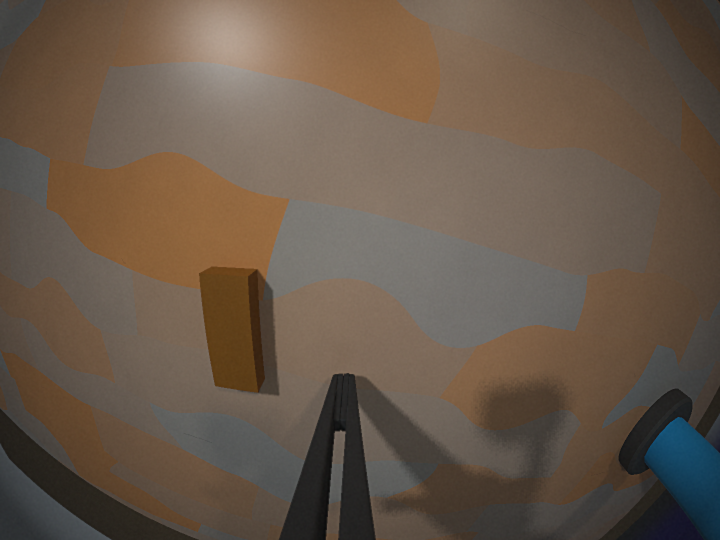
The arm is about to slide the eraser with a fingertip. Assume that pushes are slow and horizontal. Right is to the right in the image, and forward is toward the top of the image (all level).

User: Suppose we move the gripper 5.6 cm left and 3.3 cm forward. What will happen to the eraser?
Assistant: It slides, and turns counterclockwise by about 30° (seen from above).

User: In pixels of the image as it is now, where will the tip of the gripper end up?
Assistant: [217, 308]

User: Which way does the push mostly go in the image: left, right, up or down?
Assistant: left

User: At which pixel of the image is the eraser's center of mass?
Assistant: [233, 331]

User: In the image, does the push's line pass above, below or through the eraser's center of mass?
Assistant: Above it

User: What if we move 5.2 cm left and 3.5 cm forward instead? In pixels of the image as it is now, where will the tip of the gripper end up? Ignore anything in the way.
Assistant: [224, 305]
